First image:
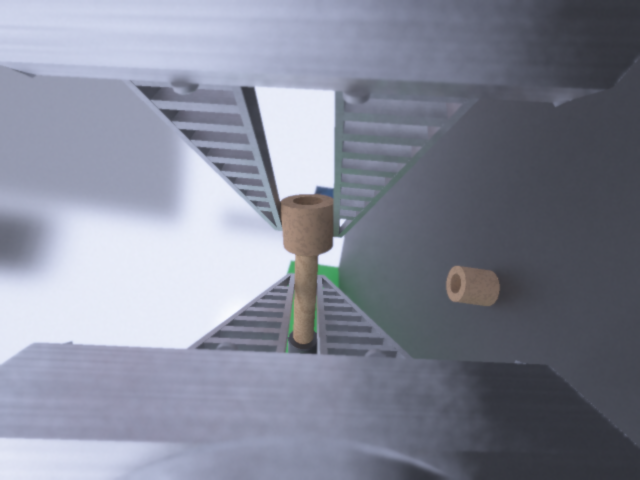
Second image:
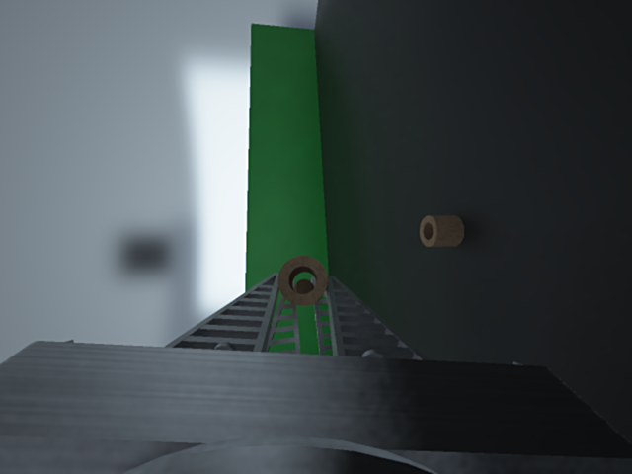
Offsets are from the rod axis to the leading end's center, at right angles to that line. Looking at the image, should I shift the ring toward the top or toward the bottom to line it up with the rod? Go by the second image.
Shift it toward the bottom of the image.

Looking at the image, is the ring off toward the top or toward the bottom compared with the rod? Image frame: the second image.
It's off toward the top of the image.

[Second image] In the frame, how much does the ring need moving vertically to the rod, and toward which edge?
2.5 mm, toward the bottom edge

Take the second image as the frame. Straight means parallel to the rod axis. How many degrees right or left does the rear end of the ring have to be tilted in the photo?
3° right.

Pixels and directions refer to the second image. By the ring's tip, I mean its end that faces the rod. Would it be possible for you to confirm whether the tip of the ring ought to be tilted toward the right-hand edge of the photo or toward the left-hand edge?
It ought to be tilted toward the left-hand edge.
